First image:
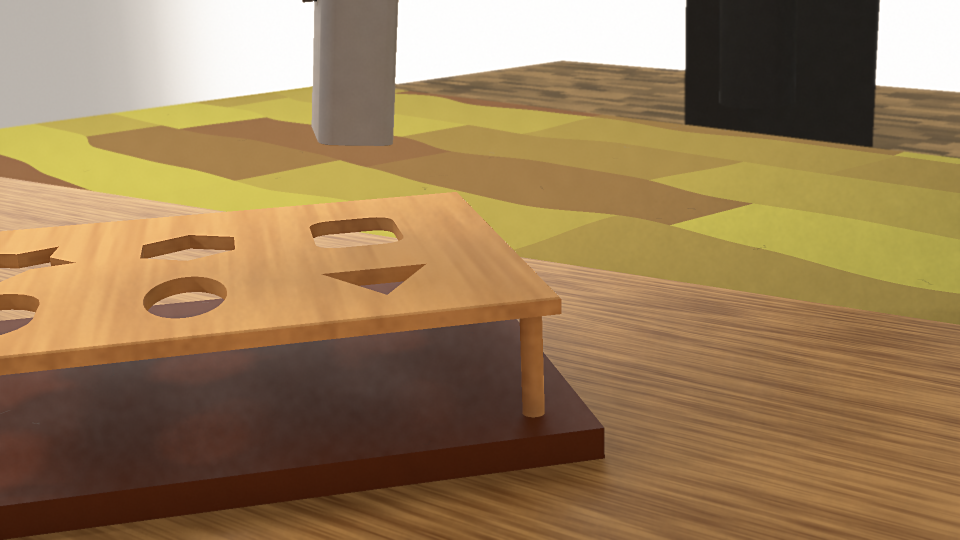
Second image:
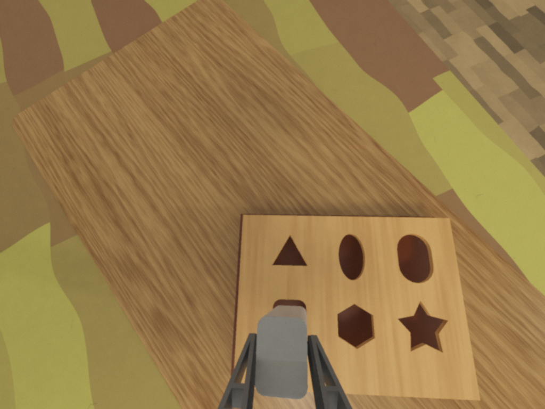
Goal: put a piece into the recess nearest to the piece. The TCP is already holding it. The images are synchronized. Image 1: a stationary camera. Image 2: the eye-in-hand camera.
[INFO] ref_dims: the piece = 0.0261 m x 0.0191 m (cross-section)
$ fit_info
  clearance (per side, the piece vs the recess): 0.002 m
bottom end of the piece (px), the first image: [351, 135]

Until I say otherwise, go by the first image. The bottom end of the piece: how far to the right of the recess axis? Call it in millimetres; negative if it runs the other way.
+0.7

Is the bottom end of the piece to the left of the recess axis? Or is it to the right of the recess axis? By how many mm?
right, 0.7 mm
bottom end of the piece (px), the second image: [289, 330]
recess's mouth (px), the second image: [289, 323]
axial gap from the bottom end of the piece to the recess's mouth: 26.4 mm
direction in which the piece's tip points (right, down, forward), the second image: [0.13, 0.31, 0.94]

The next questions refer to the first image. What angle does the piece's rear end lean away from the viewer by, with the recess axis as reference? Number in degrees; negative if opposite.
-3
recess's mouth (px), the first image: [355, 231]
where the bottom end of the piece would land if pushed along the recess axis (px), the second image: [288, 320]

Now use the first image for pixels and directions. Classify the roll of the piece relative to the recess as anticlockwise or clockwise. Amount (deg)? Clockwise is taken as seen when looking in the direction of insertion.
0°
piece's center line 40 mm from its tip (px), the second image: [283, 349]
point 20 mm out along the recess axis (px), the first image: [350, 158]

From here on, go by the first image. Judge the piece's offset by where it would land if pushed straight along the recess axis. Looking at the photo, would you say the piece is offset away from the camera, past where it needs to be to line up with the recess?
No
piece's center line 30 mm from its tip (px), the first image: [354, 18]
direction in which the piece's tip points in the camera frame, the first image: [-0.06, 0.95, 0.31]

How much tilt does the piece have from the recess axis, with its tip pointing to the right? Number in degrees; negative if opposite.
-6

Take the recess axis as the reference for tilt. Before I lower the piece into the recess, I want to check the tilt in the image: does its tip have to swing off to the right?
Yes
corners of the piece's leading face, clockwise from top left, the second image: [273, 305], [306, 306], [307, 358], [272, 356]
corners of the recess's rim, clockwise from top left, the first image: [307, 223], [390, 215], [407, 241], [317, 249]
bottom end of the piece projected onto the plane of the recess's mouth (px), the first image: [358, 233]
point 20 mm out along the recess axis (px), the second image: [290, 331]
